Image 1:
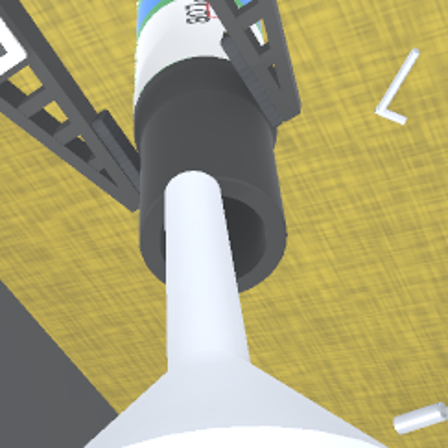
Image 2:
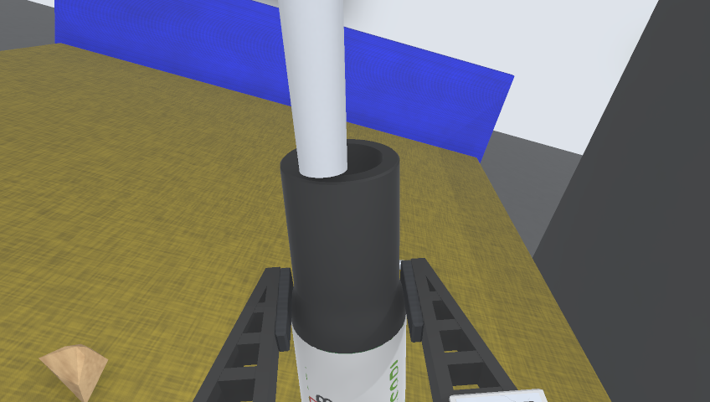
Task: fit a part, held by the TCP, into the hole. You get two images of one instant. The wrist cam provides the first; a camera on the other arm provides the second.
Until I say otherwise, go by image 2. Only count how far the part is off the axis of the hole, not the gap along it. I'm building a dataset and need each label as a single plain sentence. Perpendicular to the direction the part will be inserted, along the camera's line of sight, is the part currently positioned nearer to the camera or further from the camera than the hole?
It is positioned nearer to the camera.
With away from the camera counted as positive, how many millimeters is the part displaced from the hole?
-10.9 mm
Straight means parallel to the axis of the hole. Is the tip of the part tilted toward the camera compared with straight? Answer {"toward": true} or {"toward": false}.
{"toward": true}
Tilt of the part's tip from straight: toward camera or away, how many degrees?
Toward, 3°
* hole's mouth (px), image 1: (213, 241)
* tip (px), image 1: (192, 194)
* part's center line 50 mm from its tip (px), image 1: (214, 426)
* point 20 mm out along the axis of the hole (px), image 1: (218, 316)
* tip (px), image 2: (323, 169)
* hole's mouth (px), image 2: (339, 158)
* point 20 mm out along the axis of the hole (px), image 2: (334, 60)
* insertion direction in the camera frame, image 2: [0.04, 0.90, 0.44]
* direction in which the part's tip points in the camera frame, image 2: [0.04, 0.92, 0.40]
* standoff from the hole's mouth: 2.2 mm
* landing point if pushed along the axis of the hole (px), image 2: (324, 180)
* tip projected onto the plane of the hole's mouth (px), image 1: (192, 186)
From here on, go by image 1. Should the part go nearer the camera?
No
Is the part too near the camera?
Yes
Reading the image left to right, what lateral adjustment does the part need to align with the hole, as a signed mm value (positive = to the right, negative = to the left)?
+2.9 mm
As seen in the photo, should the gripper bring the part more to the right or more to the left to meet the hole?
It should bring it more to the right.
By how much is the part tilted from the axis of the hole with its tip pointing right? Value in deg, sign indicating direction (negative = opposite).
-2
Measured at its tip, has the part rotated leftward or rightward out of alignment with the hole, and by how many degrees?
Leftward, 2°
